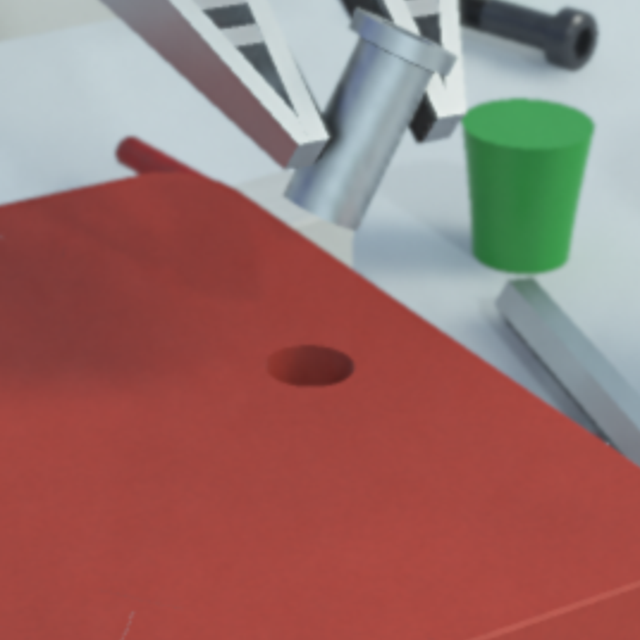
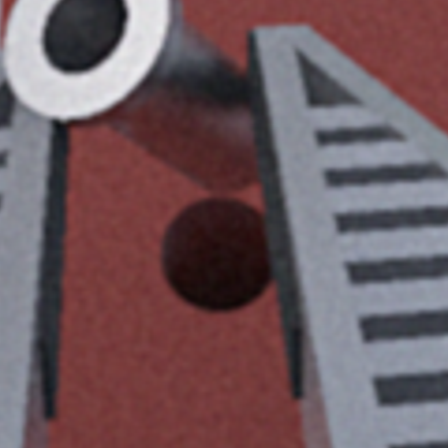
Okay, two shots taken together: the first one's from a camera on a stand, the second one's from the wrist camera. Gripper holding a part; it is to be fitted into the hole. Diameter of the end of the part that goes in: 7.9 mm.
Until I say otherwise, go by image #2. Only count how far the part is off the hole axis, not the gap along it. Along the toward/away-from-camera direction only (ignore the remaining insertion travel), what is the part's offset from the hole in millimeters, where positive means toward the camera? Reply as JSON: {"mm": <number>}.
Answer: {"mm": -2}
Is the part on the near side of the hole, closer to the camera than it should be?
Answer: No
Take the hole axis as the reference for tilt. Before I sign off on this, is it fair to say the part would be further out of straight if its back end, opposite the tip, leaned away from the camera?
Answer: No
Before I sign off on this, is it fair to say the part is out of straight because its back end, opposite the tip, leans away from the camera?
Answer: No
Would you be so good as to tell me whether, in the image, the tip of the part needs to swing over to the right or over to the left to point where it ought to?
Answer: It needs to swing 28° over to the left.
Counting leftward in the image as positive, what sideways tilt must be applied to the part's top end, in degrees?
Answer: -28°
